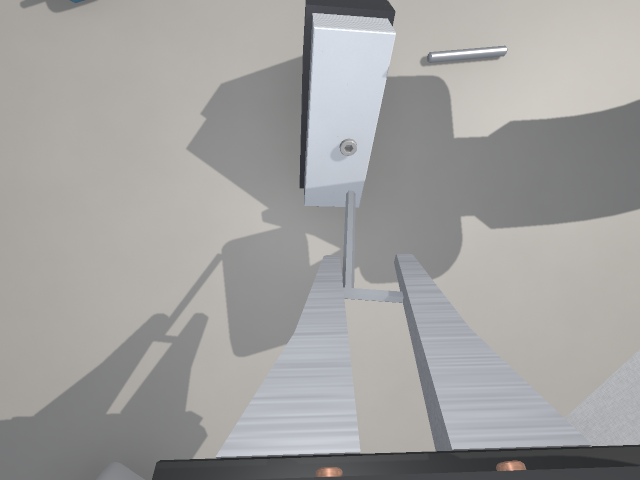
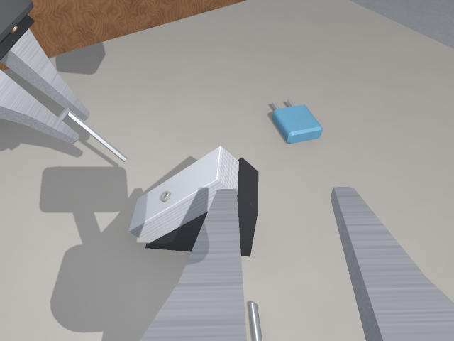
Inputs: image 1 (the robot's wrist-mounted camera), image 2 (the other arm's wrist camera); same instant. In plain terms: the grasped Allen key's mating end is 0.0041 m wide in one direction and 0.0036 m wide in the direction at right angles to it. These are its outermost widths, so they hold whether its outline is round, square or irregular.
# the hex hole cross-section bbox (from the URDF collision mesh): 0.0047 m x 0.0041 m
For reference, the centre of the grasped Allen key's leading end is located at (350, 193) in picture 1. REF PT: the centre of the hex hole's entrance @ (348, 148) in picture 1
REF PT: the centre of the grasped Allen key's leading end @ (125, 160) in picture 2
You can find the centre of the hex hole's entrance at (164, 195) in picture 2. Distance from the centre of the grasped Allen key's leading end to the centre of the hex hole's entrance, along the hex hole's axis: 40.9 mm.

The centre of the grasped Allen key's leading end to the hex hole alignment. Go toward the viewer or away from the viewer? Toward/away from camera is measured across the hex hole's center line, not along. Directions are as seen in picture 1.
Away
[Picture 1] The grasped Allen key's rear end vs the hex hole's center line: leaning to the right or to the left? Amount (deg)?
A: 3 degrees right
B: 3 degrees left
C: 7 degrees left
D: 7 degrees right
C
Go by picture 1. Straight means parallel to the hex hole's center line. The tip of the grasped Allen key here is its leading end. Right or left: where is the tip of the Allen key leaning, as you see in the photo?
right
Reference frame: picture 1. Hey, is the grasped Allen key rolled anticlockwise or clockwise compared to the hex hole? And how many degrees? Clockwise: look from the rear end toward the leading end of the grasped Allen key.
Unclear from this view: probably between 10 degrees clockwise and 24 degrees anticlockwise. I'd look again from closer, or from another side.
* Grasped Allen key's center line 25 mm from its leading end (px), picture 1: (349, 236)
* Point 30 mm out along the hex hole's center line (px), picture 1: (354, 184)
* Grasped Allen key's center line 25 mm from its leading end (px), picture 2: (97, 137)
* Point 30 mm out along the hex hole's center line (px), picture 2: (133, 174)
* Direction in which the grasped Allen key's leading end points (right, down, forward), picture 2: [0.67, 0.62, 0.40]
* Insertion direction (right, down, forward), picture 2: [0.67, 0.55, 0.50]
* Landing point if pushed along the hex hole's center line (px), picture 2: (168, 190)
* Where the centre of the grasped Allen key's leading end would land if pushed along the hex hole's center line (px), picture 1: (343, 142)
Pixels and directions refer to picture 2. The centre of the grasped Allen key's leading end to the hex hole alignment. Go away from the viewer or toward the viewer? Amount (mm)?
0.1 mm away
